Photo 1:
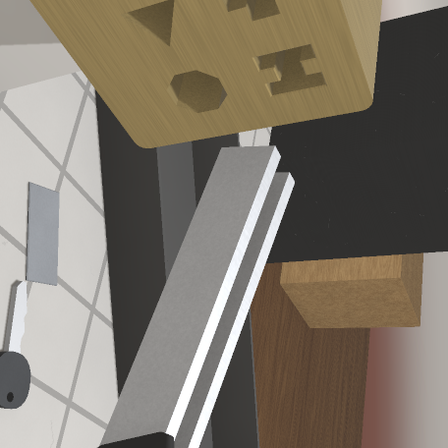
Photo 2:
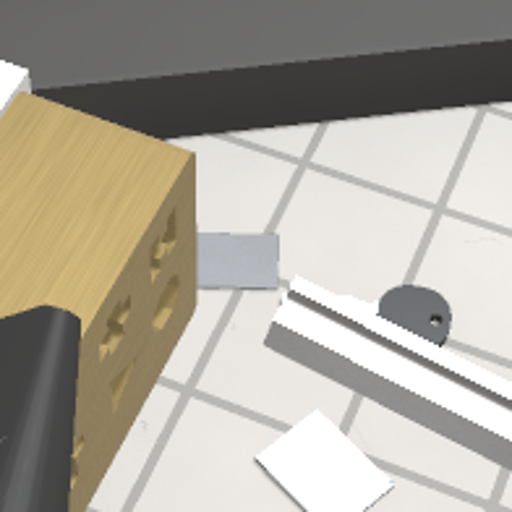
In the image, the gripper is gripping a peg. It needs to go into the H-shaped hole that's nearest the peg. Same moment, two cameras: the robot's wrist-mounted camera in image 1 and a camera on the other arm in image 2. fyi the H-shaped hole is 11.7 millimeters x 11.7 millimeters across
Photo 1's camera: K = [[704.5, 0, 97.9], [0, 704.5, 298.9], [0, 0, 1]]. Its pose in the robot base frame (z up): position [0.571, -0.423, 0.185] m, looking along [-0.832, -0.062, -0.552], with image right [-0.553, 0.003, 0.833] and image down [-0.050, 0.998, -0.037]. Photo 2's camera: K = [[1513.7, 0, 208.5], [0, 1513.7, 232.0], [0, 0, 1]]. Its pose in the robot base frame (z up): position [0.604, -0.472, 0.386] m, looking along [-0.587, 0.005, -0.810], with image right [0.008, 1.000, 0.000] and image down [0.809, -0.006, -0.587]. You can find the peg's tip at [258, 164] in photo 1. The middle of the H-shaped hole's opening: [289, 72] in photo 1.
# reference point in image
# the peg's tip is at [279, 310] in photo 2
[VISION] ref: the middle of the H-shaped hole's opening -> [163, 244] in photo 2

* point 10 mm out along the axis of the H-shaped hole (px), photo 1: [284, 108]
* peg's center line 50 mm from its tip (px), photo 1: [166, 403]
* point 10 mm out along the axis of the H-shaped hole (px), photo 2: [209, 261]
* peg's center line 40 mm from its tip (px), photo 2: [464, 403]
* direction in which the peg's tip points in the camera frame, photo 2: [-0.89, -0.44, 0.10]
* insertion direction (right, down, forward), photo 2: [-0.91, -0.34, 0.24]
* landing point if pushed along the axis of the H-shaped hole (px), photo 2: [155, 263]
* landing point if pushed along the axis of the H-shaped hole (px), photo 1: [276, 60]

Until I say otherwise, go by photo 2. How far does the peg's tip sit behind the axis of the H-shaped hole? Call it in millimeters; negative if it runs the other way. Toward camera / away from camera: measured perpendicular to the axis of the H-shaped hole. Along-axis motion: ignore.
-0.6

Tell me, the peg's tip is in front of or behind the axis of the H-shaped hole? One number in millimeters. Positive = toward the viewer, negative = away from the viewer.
0.6

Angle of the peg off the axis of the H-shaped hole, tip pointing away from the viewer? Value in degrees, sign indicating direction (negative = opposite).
-8.6

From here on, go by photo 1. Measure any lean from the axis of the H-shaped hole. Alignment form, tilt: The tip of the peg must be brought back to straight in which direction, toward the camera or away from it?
The tip must be brought back 3.8° away from the camera.
